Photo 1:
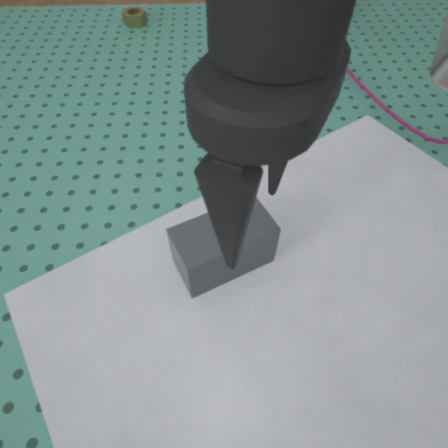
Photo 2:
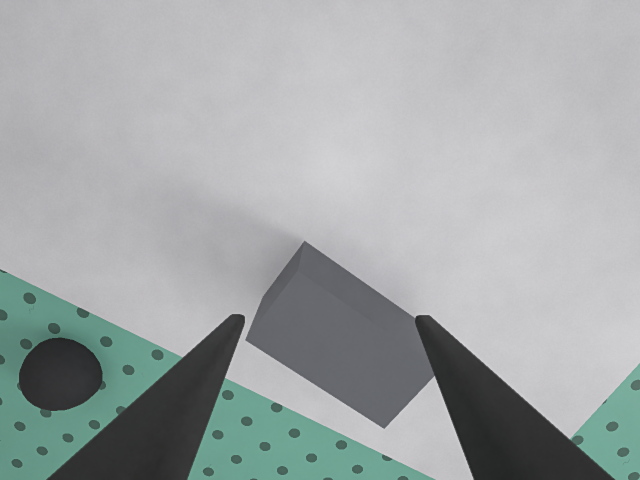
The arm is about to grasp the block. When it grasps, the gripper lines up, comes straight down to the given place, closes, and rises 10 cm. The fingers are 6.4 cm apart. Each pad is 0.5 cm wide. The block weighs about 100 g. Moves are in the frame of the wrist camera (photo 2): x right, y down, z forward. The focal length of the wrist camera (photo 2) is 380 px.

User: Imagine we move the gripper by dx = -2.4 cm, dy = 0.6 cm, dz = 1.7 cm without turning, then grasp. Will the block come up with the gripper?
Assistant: No

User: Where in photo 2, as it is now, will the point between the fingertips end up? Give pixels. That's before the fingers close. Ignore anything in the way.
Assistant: (272, 325)

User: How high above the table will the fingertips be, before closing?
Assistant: 3.7 cm

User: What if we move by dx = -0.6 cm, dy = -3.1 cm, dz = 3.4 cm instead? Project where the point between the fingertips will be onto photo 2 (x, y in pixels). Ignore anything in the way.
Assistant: (314, 237)

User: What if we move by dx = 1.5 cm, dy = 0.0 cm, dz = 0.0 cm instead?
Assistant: (368, 319)

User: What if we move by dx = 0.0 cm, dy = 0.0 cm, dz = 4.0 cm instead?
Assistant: (327, 302)

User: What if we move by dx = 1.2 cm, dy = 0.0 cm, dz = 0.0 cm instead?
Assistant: (362, 319)
